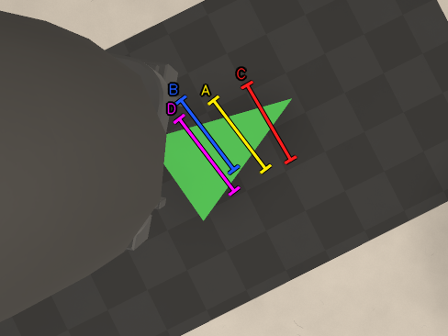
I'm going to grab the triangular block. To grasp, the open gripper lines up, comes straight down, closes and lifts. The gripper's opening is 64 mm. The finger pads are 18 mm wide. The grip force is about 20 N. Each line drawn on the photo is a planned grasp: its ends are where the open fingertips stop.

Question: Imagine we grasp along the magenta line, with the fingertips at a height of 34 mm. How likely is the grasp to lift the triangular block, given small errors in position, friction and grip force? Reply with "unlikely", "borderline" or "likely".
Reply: likely
